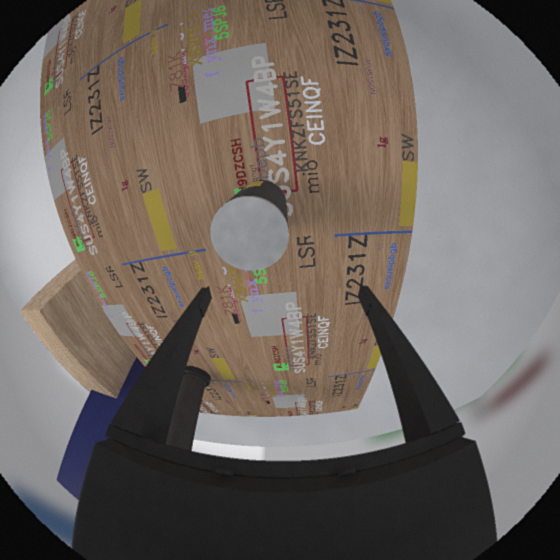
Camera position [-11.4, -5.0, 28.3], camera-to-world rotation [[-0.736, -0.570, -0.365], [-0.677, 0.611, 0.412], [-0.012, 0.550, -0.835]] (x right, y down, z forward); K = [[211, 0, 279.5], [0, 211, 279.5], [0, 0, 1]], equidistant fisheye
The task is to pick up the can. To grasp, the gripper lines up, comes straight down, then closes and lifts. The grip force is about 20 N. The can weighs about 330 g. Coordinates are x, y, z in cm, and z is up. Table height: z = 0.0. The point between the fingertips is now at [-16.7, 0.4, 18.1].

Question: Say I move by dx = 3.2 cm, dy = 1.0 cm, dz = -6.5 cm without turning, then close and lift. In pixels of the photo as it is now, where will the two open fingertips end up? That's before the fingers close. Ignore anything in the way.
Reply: [197, 234] and [303, 230]

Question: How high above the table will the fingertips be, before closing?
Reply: 11.6 cm

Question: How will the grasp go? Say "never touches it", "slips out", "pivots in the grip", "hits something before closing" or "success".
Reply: success
